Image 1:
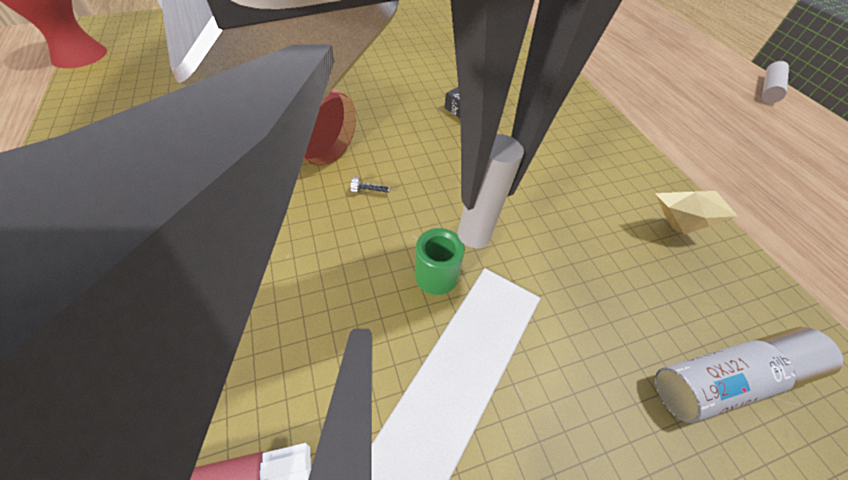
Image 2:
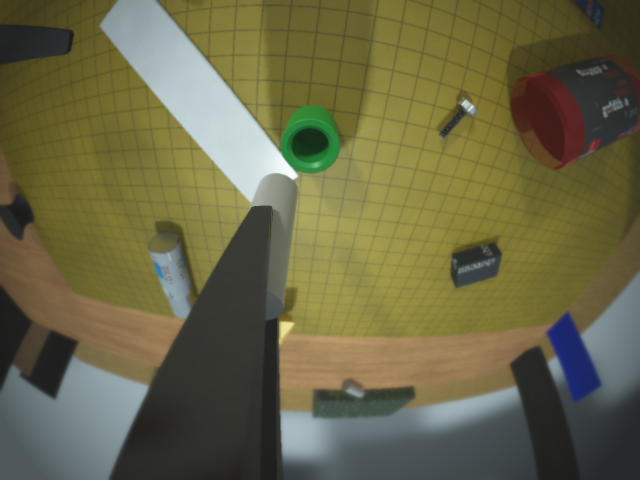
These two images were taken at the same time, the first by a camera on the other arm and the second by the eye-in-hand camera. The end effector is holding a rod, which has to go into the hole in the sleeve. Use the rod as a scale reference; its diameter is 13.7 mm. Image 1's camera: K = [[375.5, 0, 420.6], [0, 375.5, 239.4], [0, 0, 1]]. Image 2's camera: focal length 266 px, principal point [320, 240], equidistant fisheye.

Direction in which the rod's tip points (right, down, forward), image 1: [-0.08, 0.60, 0.80]

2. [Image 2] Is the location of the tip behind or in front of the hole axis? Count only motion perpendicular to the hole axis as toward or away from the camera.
Behind

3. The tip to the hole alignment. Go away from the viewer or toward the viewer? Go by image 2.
Toward
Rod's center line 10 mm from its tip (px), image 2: [273, 208]
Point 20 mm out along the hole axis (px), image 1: [444, 218]
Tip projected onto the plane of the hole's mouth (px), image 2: [283, 169]

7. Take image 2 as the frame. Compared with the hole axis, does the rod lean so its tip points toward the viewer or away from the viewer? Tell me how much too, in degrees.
2.6° toward
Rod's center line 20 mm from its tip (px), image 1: [485, 200]
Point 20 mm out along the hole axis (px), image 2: [307, 170]
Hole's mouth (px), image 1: [440, 246]
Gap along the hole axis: 17.2 mm
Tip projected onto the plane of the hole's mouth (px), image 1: [468, 257]
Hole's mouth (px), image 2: [310, 147]
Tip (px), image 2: [277, 190]
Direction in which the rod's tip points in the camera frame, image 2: [0.01, -0.68, 0.73]
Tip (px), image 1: [474, 234]
